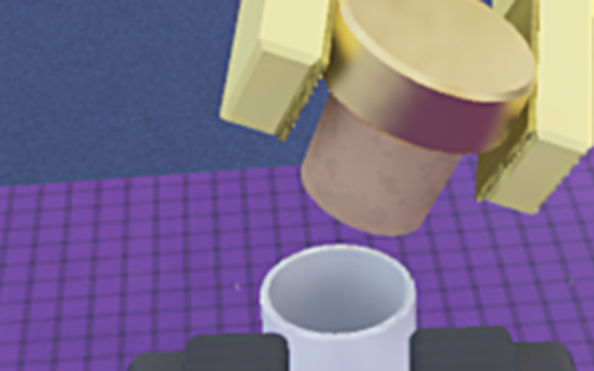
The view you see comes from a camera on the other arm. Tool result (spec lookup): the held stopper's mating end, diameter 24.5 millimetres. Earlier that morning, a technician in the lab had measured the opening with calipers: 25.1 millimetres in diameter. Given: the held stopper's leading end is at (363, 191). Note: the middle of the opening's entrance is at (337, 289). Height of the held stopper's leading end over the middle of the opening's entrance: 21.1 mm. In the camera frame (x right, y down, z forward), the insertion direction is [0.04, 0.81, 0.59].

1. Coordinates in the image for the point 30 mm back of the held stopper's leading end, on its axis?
(432, 49)

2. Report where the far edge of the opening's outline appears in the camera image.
(337, 248)

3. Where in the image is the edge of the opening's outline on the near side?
(338, 334)

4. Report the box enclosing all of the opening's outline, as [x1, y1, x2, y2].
[268, 248, 407, 334]

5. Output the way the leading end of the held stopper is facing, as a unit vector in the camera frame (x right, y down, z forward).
[-0.35, 0.74, 0.58]

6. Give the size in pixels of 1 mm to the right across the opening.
5.6

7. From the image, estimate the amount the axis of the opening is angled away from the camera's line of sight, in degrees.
52°

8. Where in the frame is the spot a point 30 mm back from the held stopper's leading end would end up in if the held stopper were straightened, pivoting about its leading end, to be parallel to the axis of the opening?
(359, 36)

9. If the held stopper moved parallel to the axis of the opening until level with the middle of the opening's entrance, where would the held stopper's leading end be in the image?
(365, 288)

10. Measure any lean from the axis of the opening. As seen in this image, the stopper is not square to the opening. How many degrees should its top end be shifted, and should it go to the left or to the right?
23 degrees, to the left

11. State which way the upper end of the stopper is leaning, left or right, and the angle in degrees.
Right, 23 degrees

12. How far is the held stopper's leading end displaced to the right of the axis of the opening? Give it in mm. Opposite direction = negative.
5.0

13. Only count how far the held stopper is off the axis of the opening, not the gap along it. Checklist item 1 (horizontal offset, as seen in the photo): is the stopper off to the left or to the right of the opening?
Right

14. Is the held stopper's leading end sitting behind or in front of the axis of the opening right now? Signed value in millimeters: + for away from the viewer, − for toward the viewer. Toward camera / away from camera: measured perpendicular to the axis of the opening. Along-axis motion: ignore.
0.2

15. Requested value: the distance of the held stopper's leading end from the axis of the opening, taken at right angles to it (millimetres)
5.0 mm
